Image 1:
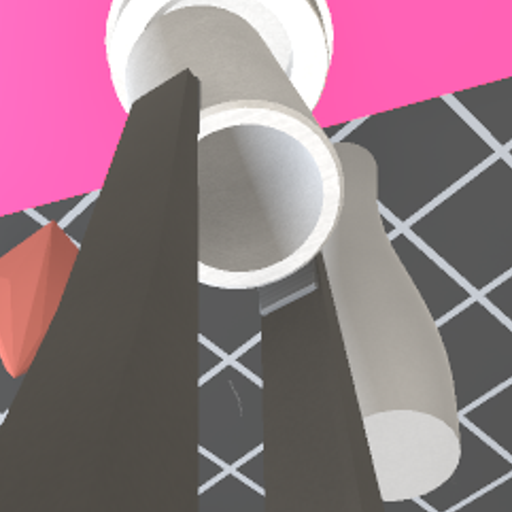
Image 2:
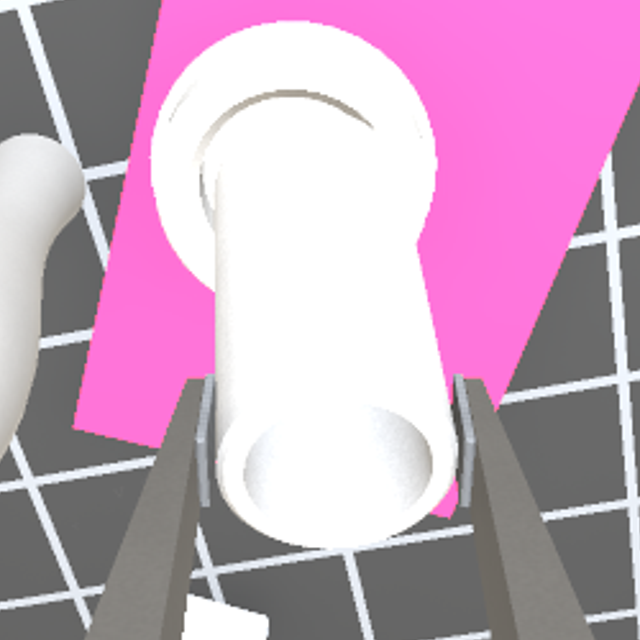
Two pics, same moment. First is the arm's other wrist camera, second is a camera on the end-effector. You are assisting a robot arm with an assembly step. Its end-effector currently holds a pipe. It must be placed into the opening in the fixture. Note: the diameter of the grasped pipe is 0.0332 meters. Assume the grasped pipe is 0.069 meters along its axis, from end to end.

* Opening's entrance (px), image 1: (219, 65)
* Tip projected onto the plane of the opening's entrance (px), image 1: (200, 62)
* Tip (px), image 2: (308, 195)

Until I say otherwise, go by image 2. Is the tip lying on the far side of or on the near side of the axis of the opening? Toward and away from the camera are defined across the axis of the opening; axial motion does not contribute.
Near side

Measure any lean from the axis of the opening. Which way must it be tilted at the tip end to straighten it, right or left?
right

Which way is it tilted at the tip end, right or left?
left
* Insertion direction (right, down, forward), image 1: [0.00, -0.55, 0.83]
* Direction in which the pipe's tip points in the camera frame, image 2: [-0.06, -0.70, 0.71]
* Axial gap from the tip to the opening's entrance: 9.0 mm
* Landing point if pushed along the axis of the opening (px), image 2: (309, 176)

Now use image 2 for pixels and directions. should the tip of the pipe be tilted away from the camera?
yes

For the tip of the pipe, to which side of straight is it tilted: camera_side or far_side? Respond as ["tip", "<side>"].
["tip", "camera_side"]
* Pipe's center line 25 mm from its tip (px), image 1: (212, 114)
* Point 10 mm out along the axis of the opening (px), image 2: (291, 214)
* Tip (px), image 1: (199, 79)
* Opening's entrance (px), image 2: (292, 193)
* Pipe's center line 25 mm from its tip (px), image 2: (317, 280)
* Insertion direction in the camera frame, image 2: [0.00, -0.55, 0.83]

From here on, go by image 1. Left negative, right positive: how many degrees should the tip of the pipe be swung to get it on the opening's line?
6.9°
